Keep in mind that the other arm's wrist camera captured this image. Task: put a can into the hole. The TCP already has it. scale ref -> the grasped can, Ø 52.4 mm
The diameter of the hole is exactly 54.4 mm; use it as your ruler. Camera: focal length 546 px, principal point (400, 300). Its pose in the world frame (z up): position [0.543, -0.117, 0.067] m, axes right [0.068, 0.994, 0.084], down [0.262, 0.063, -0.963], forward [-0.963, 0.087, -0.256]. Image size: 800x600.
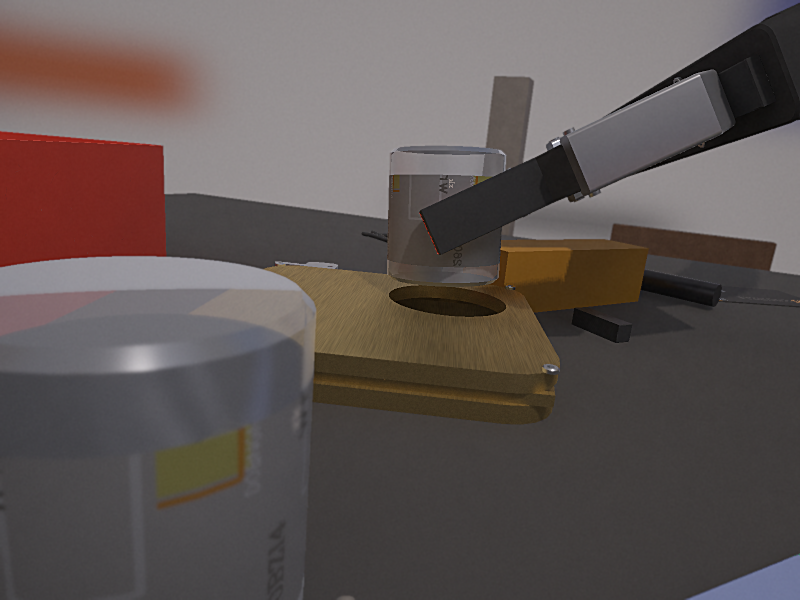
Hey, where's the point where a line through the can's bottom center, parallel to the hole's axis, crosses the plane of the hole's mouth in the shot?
(440, 295)
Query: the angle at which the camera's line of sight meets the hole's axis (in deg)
76
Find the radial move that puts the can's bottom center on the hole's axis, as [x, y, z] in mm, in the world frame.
[6.5, 2.2, 0.0]
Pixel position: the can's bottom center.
(442, 278)
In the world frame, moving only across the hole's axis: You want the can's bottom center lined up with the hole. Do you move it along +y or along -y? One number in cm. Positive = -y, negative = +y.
-0.2
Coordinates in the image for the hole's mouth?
(447, 299)
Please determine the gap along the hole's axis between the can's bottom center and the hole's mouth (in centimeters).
0.8
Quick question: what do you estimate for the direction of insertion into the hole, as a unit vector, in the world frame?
[0.00, 0.00, -1.00]
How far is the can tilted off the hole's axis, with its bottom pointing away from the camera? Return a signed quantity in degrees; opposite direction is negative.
-4
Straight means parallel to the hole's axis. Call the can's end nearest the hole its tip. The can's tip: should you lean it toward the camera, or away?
away
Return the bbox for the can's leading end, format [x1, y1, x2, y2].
[391, 271, 494, 286]
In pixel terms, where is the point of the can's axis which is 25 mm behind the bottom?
(444, 224)
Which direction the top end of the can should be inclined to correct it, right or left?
It should be inclined to the right.
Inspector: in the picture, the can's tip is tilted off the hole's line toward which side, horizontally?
Right
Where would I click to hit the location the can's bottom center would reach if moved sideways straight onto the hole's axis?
(449, 281)
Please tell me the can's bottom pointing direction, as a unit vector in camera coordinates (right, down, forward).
[-0.03, 0.98, 0.19]
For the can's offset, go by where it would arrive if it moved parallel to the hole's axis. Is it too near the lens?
No
